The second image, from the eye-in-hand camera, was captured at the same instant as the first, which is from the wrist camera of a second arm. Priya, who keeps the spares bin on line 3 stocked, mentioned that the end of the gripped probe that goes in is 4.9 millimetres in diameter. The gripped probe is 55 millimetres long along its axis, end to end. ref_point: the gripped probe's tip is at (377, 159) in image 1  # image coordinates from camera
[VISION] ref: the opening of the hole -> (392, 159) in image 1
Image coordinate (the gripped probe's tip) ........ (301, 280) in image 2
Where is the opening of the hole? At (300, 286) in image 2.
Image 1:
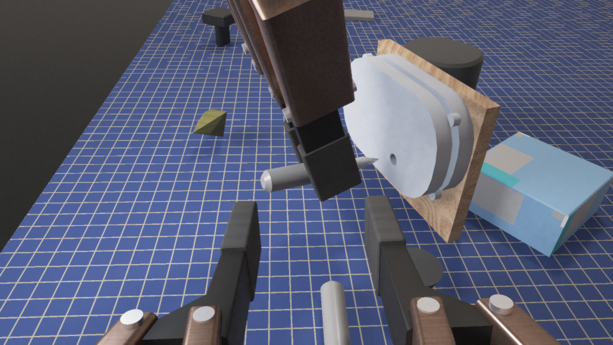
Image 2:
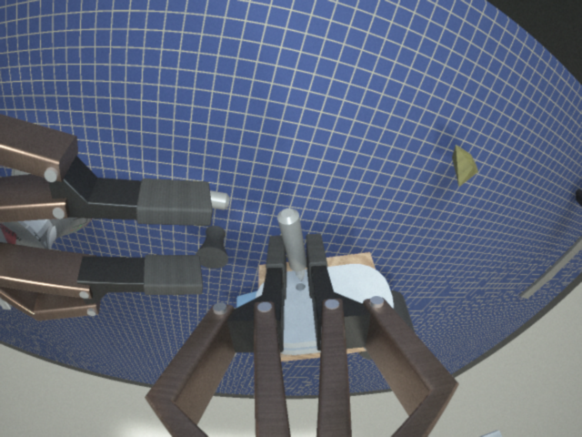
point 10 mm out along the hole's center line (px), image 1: (373, 164)
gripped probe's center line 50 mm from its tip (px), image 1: (274, 180)
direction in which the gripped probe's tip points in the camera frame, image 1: [0.90, -0.18, 0.40]
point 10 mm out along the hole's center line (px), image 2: (299, 276)
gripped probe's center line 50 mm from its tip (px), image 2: (289, 221)
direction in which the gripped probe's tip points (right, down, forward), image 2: [0.14, 0.67, 0.73]
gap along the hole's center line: 7 mm
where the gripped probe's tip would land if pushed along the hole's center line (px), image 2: (302, 288)
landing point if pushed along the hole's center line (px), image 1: (392, 156)
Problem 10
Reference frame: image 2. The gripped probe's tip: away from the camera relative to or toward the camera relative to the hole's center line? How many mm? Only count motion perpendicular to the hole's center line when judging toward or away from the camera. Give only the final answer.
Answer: toward, 1 mm
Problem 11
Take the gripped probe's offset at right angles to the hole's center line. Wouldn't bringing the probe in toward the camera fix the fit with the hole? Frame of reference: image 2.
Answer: No
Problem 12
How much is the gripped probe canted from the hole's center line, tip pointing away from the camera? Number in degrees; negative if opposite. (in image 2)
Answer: +3.7
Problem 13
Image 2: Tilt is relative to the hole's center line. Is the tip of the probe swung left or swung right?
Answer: It's swung right.
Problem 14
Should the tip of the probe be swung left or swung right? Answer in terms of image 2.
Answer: It should be swung left.
